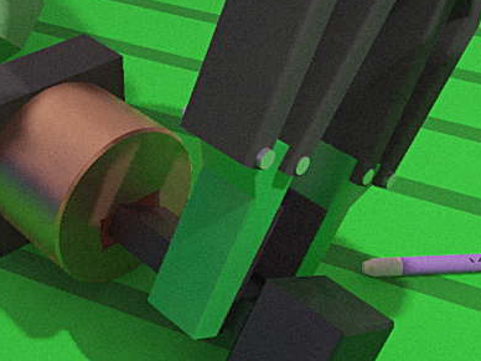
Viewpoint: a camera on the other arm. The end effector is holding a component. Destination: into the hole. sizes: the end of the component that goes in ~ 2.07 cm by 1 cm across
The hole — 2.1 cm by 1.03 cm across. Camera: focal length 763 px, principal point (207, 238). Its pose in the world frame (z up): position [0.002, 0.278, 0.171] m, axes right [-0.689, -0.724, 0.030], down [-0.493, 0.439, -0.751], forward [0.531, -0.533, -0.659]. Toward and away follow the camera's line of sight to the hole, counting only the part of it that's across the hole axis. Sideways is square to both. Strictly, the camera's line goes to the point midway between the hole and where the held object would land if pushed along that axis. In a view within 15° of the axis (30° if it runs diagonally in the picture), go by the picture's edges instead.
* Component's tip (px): (136, 219)
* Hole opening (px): (130, 220)
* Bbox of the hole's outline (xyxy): [101, 192, 157, 248]
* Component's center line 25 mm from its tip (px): (192, 261)
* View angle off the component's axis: 53°
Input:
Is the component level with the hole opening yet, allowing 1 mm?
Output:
Yes
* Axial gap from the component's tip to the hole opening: 0 mm
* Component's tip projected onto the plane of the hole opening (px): (135, 219)
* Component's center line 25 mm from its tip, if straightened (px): (192, 261)
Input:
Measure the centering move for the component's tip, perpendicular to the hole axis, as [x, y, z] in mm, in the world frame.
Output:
[0.0, 1.9, 0.7]
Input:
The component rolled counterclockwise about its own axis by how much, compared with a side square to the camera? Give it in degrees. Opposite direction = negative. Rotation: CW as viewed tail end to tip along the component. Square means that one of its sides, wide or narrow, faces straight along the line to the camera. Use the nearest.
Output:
23
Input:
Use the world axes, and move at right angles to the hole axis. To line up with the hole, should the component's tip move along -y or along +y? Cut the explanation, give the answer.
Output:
+y
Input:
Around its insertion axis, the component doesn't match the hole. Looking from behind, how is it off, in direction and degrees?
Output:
Clockwise by 31°
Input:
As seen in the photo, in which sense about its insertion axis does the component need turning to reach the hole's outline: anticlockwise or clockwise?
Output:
anticlockwise
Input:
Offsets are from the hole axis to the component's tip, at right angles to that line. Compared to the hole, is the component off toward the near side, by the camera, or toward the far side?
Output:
Toward the far side, 2 mm.
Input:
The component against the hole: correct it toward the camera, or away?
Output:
toward the camera
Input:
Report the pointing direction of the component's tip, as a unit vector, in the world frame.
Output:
[1.00, 0.00, 0.00]
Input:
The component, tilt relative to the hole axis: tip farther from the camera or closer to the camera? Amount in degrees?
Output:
0°
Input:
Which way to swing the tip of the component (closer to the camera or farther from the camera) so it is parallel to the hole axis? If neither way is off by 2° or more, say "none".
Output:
none
